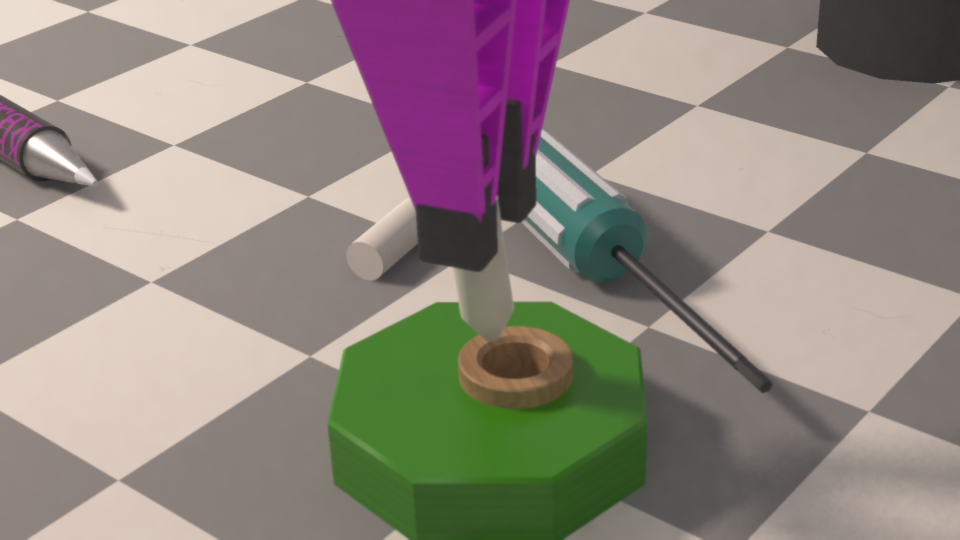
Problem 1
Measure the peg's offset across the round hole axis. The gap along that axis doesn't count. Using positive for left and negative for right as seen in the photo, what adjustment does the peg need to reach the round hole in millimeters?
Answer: -5 mm
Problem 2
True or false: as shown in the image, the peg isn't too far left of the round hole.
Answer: False
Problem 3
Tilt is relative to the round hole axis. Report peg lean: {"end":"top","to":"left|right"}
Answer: {"end":"top","to":"left"}
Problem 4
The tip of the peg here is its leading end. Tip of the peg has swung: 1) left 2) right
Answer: 2
